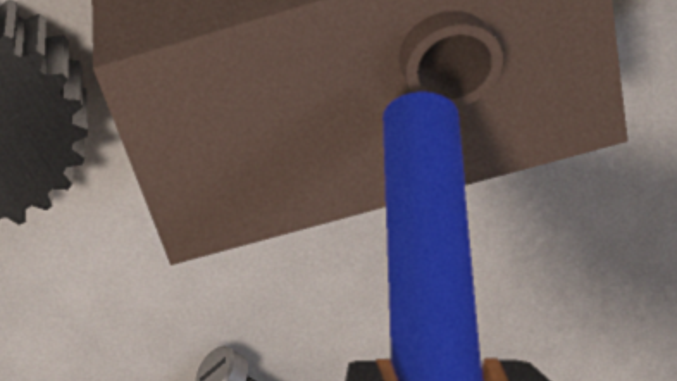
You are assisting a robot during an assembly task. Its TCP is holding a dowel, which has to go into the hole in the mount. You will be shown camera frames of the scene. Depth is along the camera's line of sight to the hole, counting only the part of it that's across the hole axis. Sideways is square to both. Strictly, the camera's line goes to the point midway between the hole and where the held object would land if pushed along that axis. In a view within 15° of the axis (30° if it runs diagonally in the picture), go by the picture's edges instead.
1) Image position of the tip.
[420, 113]
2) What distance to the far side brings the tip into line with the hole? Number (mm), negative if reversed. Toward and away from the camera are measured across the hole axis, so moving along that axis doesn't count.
-2.5
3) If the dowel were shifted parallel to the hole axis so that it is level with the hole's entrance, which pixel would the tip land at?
[413, 100]
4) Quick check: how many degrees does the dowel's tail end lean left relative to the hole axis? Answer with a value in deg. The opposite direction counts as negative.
17
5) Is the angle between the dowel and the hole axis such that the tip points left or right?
Right
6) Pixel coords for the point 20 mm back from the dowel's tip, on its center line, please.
[425, 205]
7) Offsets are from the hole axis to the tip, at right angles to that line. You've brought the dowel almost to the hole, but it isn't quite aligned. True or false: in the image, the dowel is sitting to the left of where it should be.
True
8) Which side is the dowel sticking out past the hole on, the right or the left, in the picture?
left
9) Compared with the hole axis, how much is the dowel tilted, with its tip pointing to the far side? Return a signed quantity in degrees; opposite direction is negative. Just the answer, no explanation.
-10
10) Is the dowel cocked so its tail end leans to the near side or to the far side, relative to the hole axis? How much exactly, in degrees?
10° to the far side
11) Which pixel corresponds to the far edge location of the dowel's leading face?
[432, 133]
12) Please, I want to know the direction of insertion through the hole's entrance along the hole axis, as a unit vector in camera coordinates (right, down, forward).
[-0.02, -0.51, 0.86]
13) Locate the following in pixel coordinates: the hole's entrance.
[454, 67]
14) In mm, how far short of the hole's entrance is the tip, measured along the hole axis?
4.6 mm
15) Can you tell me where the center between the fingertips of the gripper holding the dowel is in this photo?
[432, 373]
